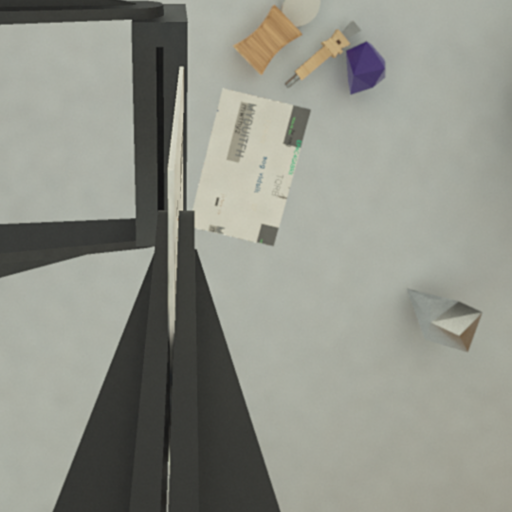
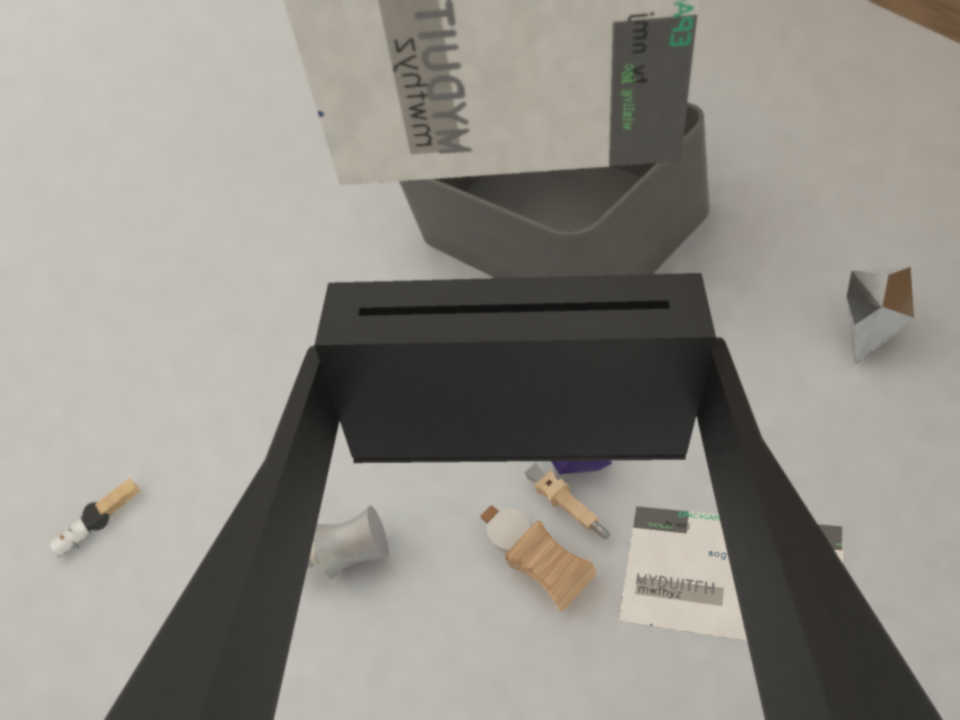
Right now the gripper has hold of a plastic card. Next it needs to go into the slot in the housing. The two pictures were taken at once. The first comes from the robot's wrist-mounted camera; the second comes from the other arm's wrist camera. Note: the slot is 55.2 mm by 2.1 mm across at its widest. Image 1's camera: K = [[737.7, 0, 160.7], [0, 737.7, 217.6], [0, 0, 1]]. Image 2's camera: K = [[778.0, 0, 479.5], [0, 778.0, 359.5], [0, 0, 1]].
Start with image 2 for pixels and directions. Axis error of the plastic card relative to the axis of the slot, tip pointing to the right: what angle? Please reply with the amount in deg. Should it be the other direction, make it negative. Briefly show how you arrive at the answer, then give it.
Tip at (506, 172)
20 mm back along its center line: (495, 55)
If it were straight, that would be at (501, 52)
The difference has a component of 6.3 px to the left
At about 7.2 px/mm, that's 6.3 / 7.2 = 0.9 mm
Its back end leans asin(0.9 / 20) = 3° that way, so its tip points to the right
Final answer: +3

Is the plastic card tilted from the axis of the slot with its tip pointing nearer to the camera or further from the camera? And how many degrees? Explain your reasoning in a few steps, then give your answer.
If it were straight, the plastic card would be seen about 54° from end-on
It's seen about 53° from end-on
Its back end leans 54 - 53 = 1° nearer to the camera, so its tip points further from the camera
Final answer: further, 1°

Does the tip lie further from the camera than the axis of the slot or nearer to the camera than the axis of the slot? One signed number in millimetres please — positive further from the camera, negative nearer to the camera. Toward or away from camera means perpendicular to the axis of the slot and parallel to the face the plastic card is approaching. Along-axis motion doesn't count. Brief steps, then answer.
Image 2: tip at (506, 172), slot at (511, 308)
Image 1: tip at (181, 169), slot at (160, 141)
Let g be the gap along the axis, d the offset away from image 2's camera, and s the offset to the right in image 2
s ≈ 0.1 mm
In image 2 it looks 21.5 mm out along the axis: 0.7 g + 0.71 d = 21.5
In image 1 it looks 5.8 mm across the axis (right is positive): 1.0 d + 0.08 s = 5.8
Solving: g = 24.8 mm, d = 5.8 mm
Final answer: +5.8

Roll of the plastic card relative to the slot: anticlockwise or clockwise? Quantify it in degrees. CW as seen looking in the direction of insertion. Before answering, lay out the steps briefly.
Across its tip, its midline runs from (348, 183) to (671, 161)
Matched to the slot, that would run from (348, 183) to (671, 161)
So it's rolled about 0°
Final answer: 0°
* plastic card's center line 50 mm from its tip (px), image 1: (176, 244)
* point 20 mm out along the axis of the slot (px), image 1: (159, 164)
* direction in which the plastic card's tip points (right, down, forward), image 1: [0.04, -0.36, 0.93]
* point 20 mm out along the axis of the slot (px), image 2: (508, 219)
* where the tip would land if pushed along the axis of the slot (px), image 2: (511, 285)
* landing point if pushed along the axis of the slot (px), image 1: (180, 141)

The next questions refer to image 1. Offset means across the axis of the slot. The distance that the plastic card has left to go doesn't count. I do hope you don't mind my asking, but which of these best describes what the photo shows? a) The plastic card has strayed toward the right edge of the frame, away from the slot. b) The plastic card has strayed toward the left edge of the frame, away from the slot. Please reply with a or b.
a

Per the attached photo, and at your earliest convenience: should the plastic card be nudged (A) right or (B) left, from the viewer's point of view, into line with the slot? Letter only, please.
B
